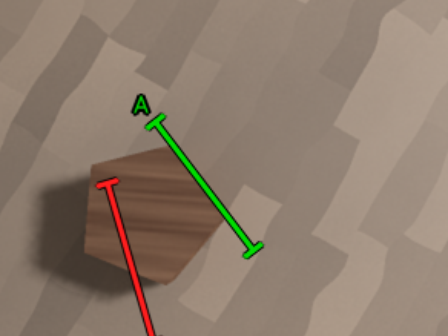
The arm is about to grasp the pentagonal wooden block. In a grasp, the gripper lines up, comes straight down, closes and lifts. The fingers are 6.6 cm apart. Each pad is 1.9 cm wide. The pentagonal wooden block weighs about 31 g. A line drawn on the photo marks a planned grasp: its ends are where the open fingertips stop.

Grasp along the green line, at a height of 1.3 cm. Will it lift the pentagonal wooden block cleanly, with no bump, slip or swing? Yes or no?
Yes
